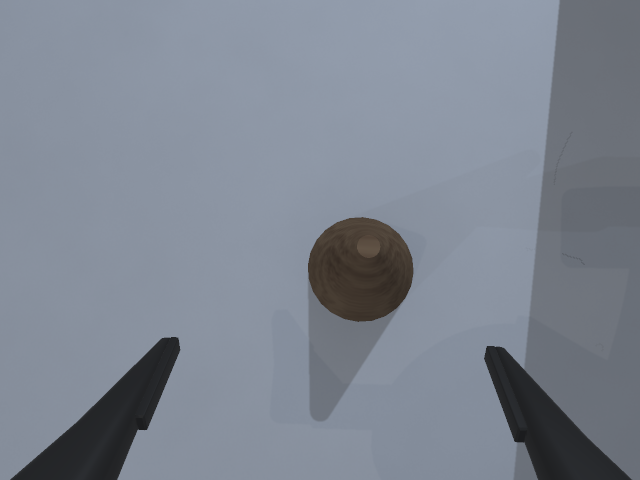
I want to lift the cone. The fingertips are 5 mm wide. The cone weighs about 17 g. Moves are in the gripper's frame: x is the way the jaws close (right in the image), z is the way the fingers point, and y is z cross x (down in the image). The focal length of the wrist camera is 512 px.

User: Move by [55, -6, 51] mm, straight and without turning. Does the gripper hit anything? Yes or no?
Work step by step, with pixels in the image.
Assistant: Path of the gripper's tip: [331, 347] to [477, 250]
Height above the table: 56 mm to 20 mm
After 63 mm, a finger hits the cone at [333, 264].
Answer: Yes

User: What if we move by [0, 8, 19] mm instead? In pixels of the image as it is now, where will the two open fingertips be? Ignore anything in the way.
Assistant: [197, 325] and [467, 333]

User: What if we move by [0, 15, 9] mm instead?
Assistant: [192, 361] and [470, 369]

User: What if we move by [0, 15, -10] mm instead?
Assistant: [176, 405] and [485, 415]

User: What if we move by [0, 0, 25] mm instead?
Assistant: [199, 296] and [466, 302]

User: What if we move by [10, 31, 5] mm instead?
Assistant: [225, 407] and [498, 416]

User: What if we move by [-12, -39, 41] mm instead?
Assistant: [163, 171] and [435, 176]
